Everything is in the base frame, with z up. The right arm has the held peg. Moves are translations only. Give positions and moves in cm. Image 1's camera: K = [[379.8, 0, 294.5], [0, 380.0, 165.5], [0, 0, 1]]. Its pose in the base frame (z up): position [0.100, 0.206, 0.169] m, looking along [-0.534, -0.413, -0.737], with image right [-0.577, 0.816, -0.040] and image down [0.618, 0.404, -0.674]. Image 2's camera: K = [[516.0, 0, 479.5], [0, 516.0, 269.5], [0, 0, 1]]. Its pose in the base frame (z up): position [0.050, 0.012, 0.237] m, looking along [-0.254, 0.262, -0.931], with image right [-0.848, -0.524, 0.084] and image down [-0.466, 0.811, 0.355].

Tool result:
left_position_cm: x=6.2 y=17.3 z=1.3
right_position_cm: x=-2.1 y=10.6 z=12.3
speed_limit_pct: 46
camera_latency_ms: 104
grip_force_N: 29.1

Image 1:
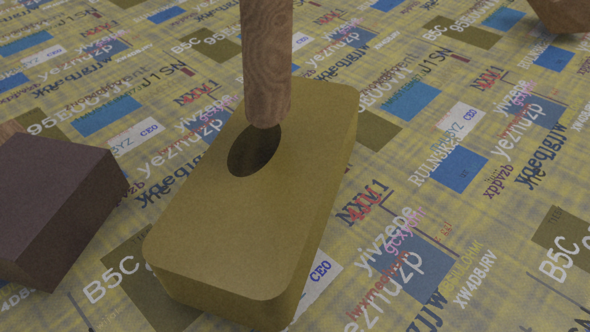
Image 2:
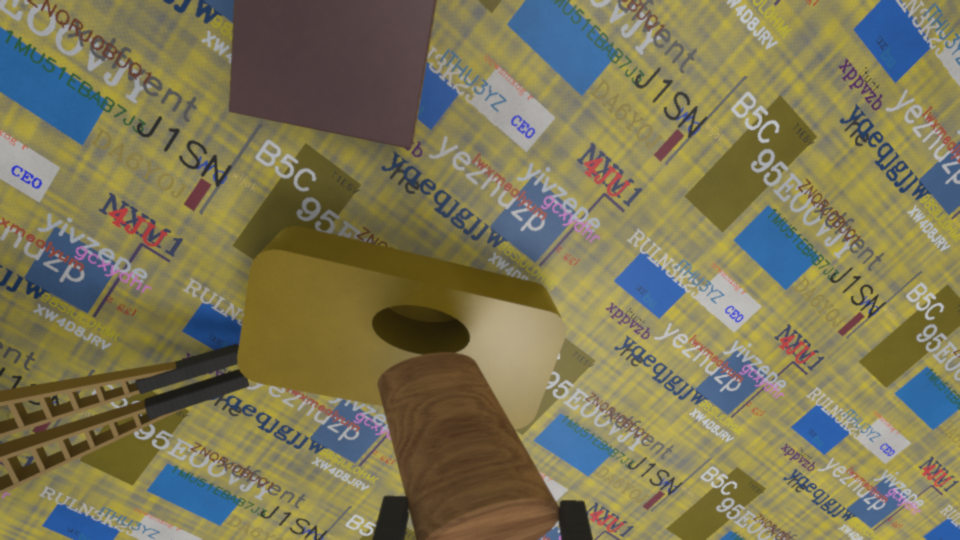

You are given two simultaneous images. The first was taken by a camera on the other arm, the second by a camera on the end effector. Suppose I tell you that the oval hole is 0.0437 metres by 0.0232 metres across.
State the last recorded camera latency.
104 ms

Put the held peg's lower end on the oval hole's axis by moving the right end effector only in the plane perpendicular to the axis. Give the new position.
x=-1.4 y=10.0 z=12.3

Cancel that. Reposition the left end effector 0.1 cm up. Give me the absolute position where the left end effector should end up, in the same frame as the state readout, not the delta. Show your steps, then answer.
Now at x=6.2 y=17.3 z=1.3
Move by x=0.0 y=0.0 z=0.1
x: 6.2 + 0.0 = 6.2
y: 17.3 + 0.0 = 17.3
z: 1.3 + 0.1 = 1.4
So: x=6.2 y=17.3 z=1.4
